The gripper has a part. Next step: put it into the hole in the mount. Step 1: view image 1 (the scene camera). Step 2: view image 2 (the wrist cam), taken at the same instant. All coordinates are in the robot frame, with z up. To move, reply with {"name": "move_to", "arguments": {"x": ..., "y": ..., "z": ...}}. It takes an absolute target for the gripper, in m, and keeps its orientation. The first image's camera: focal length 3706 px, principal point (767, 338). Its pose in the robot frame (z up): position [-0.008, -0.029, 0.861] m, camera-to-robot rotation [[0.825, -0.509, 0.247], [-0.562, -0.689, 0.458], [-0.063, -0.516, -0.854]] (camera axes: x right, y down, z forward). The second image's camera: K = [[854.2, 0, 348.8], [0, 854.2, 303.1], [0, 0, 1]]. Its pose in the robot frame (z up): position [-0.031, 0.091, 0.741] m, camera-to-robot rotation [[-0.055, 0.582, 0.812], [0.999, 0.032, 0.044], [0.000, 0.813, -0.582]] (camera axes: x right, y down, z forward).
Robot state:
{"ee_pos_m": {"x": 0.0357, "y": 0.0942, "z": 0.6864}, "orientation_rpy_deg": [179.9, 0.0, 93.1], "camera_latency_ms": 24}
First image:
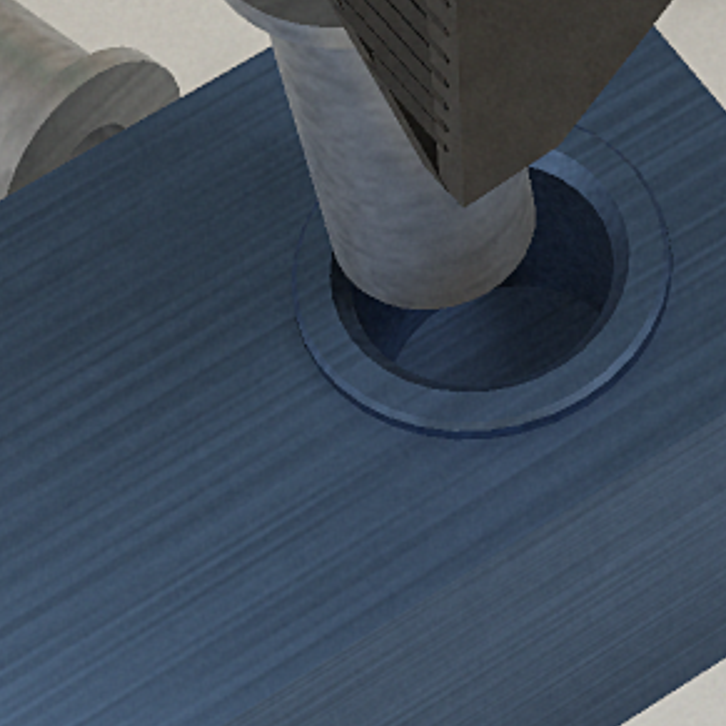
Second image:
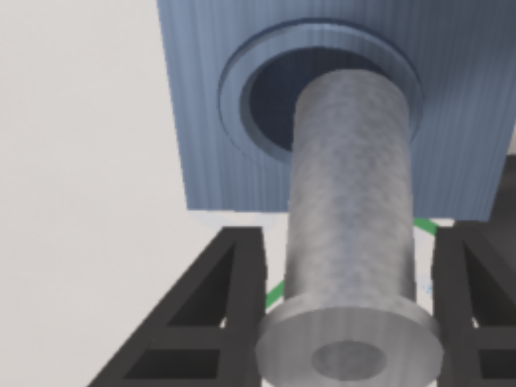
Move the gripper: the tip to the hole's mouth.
{"name": "move_to", "arguments": {"x": 0.0368, "y": 0.0906, "z": 0.6852}}

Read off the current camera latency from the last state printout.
24 ms

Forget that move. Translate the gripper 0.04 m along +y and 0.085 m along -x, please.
{"name": "move_to", "arguments": {"x": -0.0493, "y": 0.1342, "z": 0.6864}}
